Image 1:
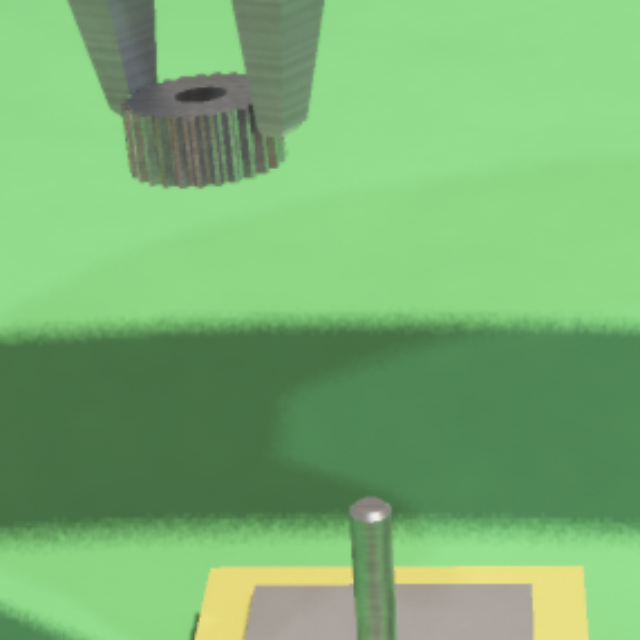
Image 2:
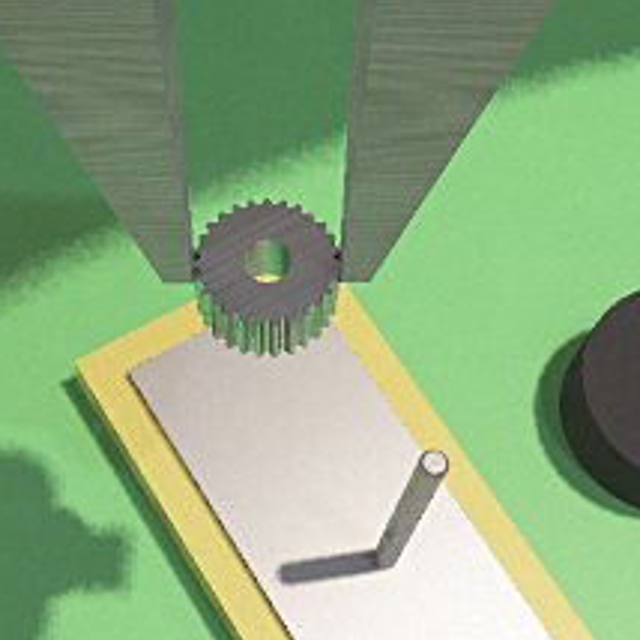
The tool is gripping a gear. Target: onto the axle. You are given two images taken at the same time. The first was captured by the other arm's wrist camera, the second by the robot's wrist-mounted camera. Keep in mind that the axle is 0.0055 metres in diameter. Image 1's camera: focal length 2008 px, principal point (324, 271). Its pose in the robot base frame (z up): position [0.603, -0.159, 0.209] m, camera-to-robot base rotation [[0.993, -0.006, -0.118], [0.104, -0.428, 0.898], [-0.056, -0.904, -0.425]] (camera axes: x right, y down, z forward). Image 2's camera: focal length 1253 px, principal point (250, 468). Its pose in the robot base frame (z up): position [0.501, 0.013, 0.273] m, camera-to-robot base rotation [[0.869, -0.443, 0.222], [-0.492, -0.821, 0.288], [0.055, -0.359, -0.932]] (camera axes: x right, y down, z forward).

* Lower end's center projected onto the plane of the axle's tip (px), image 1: (229, 407)
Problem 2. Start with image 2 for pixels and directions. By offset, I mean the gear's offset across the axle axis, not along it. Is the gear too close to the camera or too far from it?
Too far
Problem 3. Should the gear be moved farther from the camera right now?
No
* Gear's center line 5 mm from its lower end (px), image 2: (267, 277)
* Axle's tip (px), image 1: (369, 505)
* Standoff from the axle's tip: 37.4 mm
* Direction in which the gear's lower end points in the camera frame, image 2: [0.02, 0.39, 0.92]
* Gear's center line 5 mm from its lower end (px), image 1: (204, 126)
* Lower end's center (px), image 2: (267, 295)
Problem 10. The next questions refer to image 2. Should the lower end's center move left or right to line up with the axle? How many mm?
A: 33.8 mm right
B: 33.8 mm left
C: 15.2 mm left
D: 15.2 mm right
A
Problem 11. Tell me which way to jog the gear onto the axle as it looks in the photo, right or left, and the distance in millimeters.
Right, 33.8 millimeters
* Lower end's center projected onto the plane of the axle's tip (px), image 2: (253, 398)
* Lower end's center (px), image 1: (208, 162)
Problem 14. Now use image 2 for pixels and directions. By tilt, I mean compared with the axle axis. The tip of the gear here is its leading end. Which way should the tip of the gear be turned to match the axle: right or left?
Left
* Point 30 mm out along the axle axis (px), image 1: (358, 296)
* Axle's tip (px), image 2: (434, 462)
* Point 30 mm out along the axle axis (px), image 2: (472, 390)
